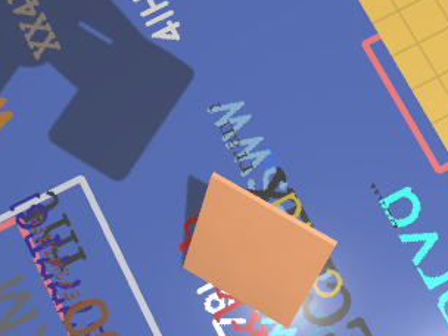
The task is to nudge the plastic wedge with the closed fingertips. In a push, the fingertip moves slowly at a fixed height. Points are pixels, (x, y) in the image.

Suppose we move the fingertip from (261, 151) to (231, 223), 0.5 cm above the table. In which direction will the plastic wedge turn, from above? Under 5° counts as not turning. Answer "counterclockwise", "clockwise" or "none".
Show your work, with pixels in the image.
In the image, it goes mostly down.
The center of mass is at (261, 246).
The push's line passes left of the center of mass.
Pushing down, left of the center of mass, turns it counterclockwise.
Answer: counterclockwise
